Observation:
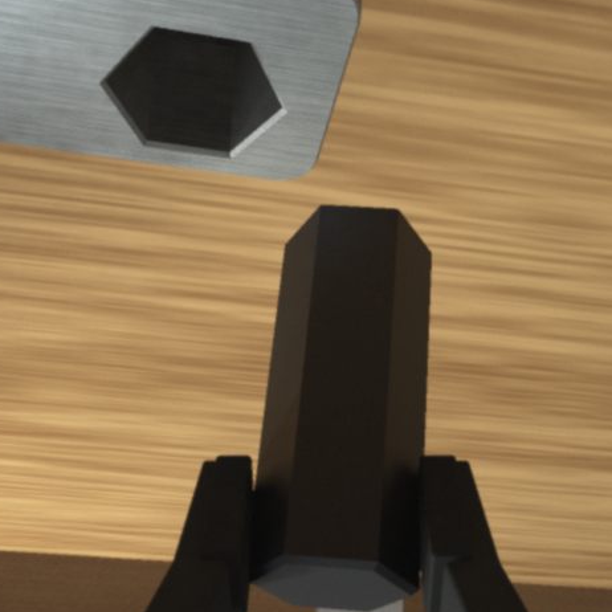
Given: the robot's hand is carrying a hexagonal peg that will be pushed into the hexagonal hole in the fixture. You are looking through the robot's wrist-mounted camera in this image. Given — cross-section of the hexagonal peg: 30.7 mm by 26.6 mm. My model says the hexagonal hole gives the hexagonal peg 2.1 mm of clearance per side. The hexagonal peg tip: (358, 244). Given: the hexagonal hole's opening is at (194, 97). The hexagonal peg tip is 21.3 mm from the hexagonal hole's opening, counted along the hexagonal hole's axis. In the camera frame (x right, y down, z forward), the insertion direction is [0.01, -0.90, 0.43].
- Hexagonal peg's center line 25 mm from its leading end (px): (350, 346)
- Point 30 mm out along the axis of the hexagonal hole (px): (184, 219)
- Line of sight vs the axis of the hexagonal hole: 46°
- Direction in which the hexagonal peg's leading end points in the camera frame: [0.09, -0.89, 0.45]
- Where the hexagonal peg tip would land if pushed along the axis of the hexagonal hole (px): (357, 164)
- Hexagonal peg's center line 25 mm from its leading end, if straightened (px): (360, 348)
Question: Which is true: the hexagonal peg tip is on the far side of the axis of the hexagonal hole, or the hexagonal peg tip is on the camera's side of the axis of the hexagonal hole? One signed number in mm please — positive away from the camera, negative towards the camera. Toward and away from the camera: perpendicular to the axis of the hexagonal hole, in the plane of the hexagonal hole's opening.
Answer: 17.7
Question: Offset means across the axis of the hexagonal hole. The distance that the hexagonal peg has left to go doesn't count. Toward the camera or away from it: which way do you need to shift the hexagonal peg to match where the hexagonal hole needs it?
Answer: Toward
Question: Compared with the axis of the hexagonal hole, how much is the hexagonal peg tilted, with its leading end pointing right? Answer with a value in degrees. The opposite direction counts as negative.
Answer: 5
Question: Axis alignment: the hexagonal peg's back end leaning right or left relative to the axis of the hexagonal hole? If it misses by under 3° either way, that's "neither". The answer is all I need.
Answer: Left
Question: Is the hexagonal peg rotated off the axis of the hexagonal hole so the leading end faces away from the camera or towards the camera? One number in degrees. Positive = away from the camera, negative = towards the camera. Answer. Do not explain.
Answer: 1
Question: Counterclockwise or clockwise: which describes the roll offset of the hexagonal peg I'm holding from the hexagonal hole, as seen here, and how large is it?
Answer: Counterclockwise, 13°.
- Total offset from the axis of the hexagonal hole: 38.6 mm
